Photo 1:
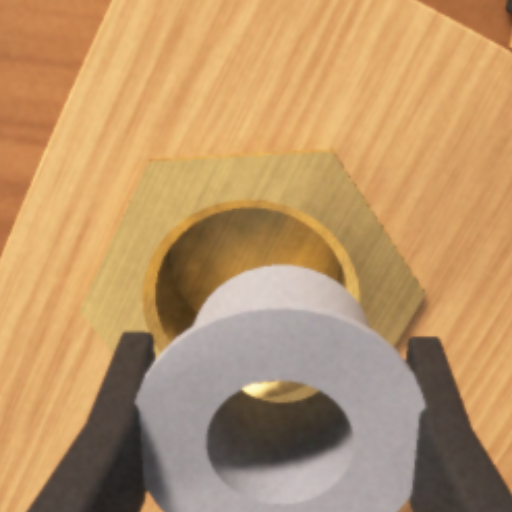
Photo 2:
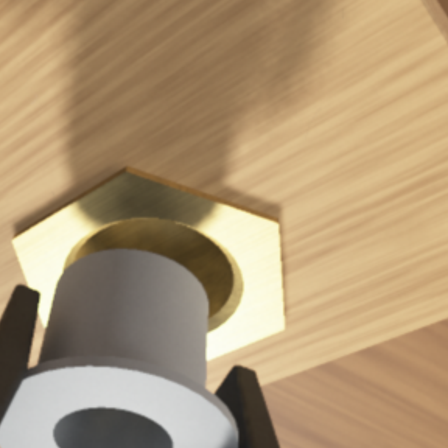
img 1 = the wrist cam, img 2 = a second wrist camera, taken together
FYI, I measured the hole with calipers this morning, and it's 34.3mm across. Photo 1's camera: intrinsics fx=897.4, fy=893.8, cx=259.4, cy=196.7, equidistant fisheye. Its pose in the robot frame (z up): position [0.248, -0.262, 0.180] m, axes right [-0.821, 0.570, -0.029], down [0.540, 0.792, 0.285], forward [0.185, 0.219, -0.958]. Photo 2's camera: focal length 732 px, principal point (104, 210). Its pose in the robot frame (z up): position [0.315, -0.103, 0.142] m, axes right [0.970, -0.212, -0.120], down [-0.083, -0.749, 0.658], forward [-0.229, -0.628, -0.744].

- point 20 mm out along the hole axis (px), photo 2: (144, 363)
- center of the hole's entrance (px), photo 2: (151, 285)
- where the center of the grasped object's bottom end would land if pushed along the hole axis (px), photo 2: (135, 265)
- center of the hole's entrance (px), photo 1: (250, 303)
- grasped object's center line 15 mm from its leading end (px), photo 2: (122, 367)
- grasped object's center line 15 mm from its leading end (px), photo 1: (280, 393)
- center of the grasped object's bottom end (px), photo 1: (281, 349)
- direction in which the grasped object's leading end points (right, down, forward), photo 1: [0.03, -0.28, 0.96]
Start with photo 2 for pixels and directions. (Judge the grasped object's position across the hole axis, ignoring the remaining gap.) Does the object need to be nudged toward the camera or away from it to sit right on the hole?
Away from it
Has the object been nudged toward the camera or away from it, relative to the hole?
Toward it
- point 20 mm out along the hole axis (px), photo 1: (245, 354)
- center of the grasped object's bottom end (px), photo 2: (130, 304)
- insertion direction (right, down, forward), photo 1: [0.03, -0.29, 0.96]
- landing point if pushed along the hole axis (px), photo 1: (282, 323)
